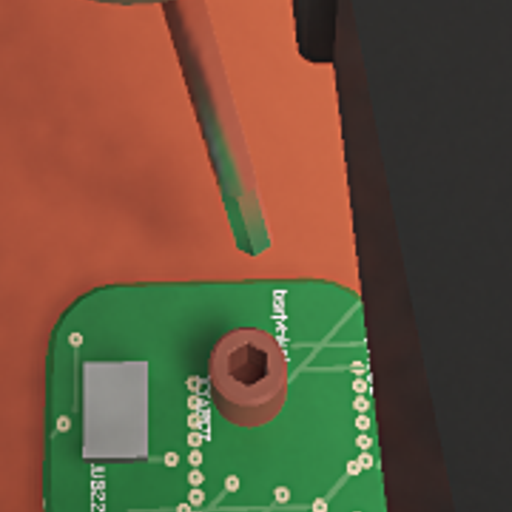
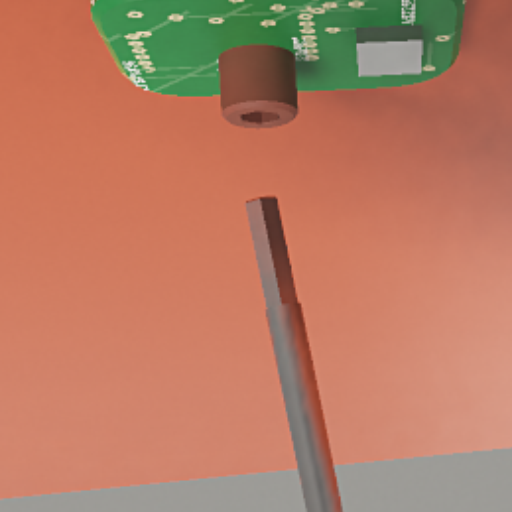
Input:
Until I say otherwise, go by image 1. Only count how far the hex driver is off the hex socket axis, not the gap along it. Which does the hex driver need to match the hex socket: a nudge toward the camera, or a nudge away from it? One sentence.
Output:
It needs a nudge toward the camera.
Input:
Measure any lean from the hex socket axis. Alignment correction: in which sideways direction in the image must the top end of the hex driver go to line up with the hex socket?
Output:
Right
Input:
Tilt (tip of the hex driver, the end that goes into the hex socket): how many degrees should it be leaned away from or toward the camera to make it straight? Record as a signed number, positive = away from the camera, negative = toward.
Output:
4°
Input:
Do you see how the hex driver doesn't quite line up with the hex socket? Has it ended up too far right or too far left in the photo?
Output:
It's ended up too far right.
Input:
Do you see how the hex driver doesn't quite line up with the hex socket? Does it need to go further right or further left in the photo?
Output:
It needs to go further left.
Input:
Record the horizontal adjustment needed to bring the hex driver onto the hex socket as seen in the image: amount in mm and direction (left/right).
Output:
0.8 mm left
